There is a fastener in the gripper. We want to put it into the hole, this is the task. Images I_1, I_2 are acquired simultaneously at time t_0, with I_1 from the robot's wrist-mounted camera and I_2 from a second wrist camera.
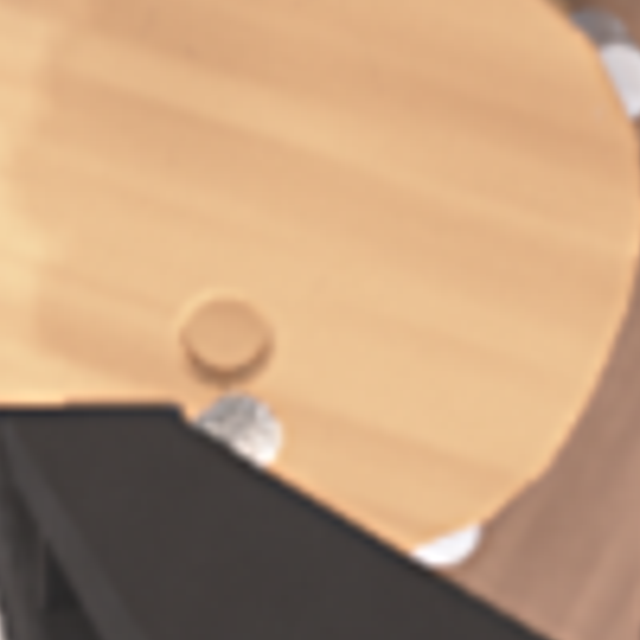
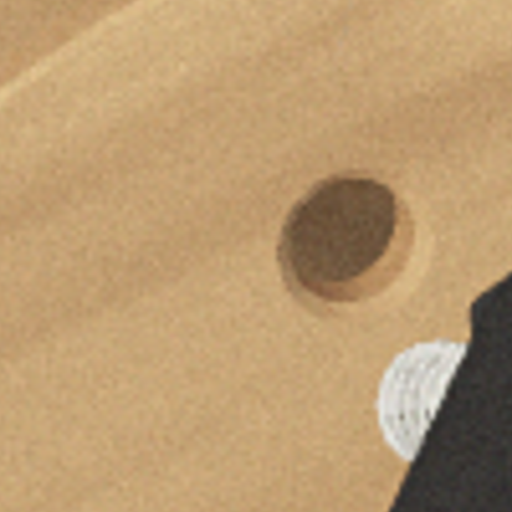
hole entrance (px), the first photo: [223, 339]
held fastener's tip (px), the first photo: [243, 429]
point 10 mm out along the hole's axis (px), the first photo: [217, 377]
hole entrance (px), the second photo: [356, 245]
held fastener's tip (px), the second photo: [429, 404]
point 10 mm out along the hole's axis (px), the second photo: [428, 326]
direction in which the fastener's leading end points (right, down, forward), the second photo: [-0.46, 0.02, 0.89]
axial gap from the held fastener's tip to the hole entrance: 17 mm
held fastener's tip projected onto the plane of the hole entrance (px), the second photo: [303, 256]
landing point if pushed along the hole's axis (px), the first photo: [252, 359]
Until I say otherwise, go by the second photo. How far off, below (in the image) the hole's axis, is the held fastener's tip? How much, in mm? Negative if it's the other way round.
0
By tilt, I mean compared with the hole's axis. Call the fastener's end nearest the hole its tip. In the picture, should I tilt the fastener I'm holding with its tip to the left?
No
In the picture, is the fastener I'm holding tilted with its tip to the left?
Yes
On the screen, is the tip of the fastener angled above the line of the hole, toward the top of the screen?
No
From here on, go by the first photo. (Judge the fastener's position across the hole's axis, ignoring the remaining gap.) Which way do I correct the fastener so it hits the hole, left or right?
left
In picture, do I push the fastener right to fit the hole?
No
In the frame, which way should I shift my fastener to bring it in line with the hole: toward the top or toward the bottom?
top
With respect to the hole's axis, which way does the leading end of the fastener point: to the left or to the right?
right
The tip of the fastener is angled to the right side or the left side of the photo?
It is angled to the right side.
